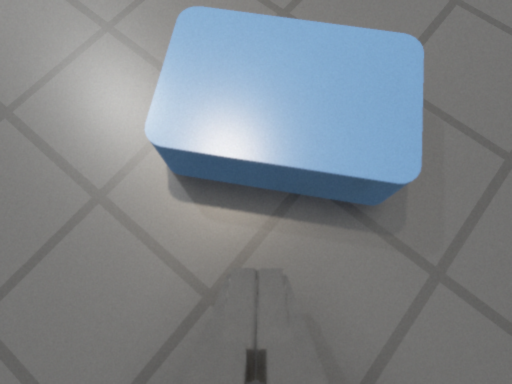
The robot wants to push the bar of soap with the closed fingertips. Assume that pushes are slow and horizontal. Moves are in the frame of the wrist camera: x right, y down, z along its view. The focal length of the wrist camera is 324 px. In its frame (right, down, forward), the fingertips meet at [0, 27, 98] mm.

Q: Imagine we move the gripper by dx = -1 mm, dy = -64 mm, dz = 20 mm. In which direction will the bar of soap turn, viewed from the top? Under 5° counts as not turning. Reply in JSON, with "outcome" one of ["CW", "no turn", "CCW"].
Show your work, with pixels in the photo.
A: The push goes from [257, 281] to [253, 90].
In the photo, it goes mostly up.
The center of mass is at [286, 107].
The push's line passes left of the center of mass.
Pushing up, left of the center of mass, turns it clockwise.
Answer: {"outcome": "CW"}
